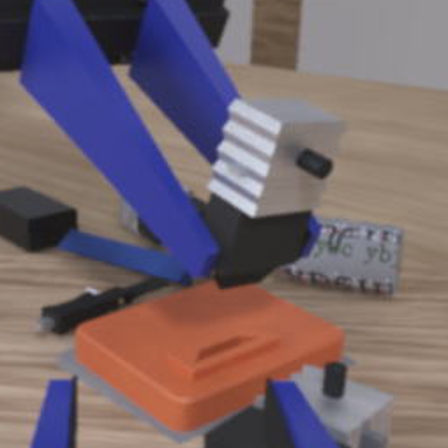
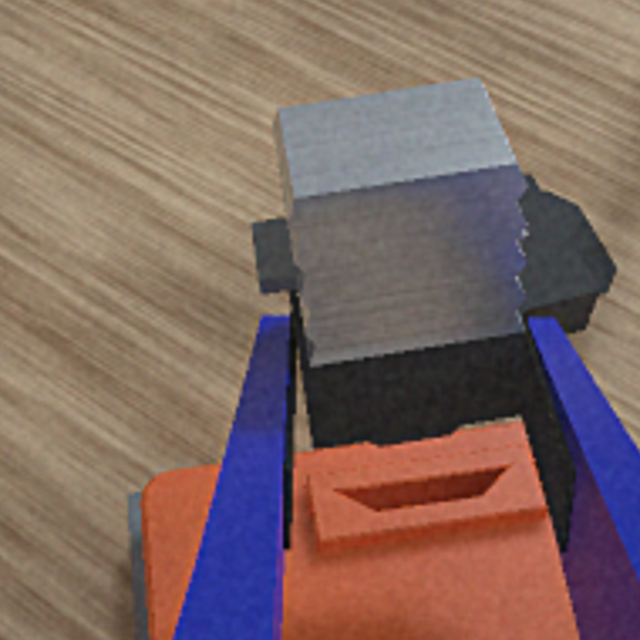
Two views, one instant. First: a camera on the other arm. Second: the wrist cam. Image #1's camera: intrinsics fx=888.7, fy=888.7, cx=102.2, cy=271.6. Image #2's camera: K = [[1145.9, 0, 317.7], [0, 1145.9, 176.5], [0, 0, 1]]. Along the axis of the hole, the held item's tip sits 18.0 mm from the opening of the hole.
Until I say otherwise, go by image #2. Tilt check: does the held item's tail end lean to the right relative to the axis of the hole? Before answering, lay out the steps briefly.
Tip at x=414, y=435
50 mm back along its center line: x=393, y=151
If it were straight, that would be at x=449, y=180
The difference has a component of 61.4 px to the left
At about 9.01 px/mm, that's 61.4 / 9.01 = 6.8 mm
Its tail end leans asin(6.8 / 50) = 8° that way, so its tip points to the right
So: No
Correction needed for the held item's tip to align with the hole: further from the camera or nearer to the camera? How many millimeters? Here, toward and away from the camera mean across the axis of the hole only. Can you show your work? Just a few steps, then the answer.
Image #2: tip at x=414, y=435, hole at x=426, y=490
Image #1: tip at x=237, y=284, hole at x=225, y=345
Let g be the gap along the axis, d the offset away from image #2's camera, and s the offset to the right in image #2
s ≈ -3.0 mm
In image #2 it looks 7.0 mm out along the axis: 0.52 g + 0.86 d + 0.01 s = 7.0
In image #1 it looks 17.5 mm out along the axis: 0.87 g - 0.44 d - 0.22 s = 17.5
Solving: g = 18.0 mm, d = -2.7 mm
So: Further, 2.7 mm
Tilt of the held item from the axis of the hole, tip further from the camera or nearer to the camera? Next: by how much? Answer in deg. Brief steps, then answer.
If it were straight, the held item would be seen about 34° from end-on
It's seen about 39° from end-on
Its tail end leans 39 - 34 = 5° further from the camera, so its tip points nearer to the camera
So: Nearer, 5 deg
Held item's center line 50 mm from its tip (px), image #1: x=288, y=118
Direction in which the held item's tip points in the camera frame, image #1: [-0.19, 0.87, 0.45]
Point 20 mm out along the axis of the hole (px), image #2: x=439, y=415
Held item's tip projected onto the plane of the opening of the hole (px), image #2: x=404, y=501
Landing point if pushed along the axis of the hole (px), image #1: x=231, y=339
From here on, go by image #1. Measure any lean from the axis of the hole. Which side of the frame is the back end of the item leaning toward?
Right
